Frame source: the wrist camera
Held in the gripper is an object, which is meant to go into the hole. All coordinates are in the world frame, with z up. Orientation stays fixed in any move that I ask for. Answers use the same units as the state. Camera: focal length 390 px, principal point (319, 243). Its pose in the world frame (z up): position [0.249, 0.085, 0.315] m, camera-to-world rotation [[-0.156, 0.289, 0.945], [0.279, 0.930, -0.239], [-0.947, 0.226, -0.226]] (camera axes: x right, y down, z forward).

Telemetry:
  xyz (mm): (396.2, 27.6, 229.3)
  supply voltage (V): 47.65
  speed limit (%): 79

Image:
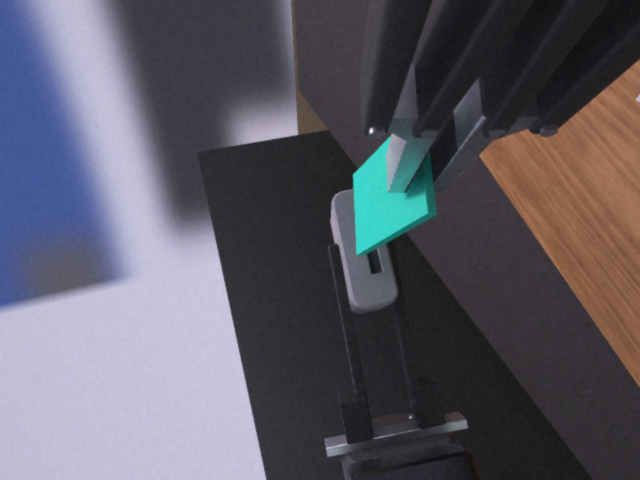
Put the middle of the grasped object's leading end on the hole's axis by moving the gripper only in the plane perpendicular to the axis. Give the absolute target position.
(395.3, 35.1, 223.9)
